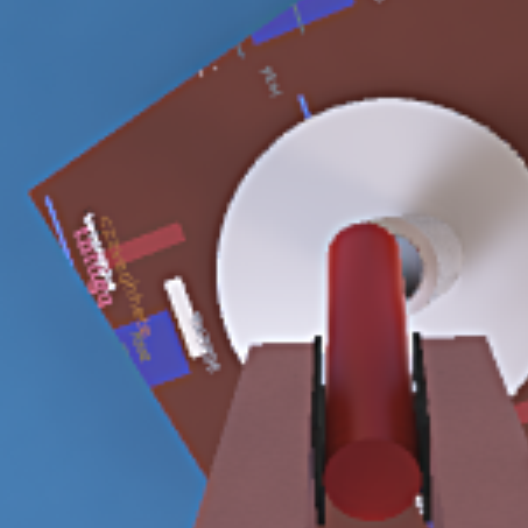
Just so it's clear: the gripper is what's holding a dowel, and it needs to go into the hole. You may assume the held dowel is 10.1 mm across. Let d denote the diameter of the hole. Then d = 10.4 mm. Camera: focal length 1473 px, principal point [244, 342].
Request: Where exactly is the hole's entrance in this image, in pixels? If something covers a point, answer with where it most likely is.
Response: [386, 270]
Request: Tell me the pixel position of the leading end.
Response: [364, 256]
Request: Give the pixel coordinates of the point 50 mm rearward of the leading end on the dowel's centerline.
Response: [371, 443]
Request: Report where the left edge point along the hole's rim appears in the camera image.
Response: [350, 269]
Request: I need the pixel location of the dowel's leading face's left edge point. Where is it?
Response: [327, 258]
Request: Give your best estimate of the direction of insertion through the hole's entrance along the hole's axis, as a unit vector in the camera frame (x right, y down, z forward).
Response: [0.22, -0.09, 0.97]
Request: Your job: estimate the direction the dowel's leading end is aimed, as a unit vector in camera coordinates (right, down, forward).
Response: [0.06, -0.46, 0.89]
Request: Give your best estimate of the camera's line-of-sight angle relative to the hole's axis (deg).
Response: 8 deg
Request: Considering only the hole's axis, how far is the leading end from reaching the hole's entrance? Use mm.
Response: Hard to tell from nearly end-on: about 0 to 18 mm. A side view would help.
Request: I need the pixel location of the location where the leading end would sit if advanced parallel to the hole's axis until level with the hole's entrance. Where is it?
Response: [373, 253]
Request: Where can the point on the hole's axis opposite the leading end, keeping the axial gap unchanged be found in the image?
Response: [377, 273]
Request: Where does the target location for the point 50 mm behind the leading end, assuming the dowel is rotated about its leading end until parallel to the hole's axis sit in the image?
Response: [296, 274]
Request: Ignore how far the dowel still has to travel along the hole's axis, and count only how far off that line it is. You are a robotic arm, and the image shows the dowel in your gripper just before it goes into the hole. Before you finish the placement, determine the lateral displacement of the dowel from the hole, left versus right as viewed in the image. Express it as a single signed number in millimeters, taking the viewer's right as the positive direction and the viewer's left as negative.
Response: -1.8 mm
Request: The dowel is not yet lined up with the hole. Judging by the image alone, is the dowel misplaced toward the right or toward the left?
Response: Toward the left
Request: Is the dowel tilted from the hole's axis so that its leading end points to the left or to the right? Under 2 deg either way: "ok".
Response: left
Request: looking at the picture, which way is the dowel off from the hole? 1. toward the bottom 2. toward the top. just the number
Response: 2
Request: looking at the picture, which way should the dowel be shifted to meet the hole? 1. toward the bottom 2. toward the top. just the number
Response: 1
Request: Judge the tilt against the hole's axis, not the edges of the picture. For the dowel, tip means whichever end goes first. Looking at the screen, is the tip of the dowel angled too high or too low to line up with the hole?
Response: Too high
